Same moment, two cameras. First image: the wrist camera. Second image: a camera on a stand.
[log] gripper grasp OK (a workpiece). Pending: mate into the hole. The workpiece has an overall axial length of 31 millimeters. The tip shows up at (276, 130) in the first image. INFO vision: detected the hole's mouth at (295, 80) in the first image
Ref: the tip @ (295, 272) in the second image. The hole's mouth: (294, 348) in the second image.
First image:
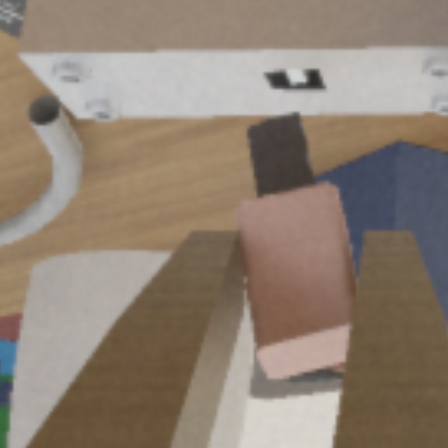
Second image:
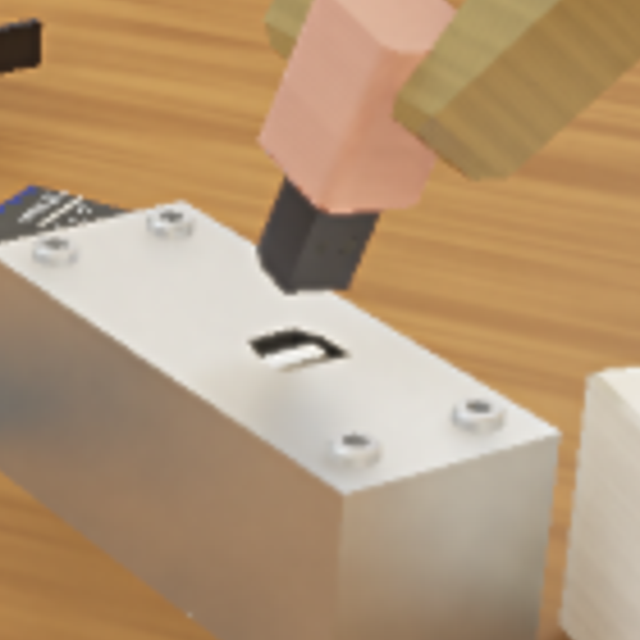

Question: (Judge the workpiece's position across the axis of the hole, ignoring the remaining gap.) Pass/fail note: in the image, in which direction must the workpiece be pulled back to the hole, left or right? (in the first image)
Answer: Right

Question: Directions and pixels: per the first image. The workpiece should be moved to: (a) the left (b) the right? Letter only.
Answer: b

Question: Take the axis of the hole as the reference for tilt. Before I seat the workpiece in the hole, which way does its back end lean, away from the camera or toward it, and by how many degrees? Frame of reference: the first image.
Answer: Toward the camera, by 11 degrees.

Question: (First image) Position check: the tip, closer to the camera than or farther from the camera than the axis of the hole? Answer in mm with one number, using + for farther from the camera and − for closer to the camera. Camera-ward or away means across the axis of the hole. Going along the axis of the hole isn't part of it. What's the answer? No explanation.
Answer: -0.6

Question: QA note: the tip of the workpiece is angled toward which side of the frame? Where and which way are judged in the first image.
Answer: Left

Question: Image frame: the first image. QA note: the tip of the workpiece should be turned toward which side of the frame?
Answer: Right
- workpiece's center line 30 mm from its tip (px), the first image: (313, 344)
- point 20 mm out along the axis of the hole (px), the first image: (284, 223)
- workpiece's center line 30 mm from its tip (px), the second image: (399, 21)
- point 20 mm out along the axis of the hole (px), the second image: (308, 165)
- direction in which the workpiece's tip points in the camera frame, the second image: [-0.25, 0.82, 0.52]
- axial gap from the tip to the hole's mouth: 7.5 mm
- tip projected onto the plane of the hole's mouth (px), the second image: (290, 339)
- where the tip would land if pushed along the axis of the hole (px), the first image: (280, 78)
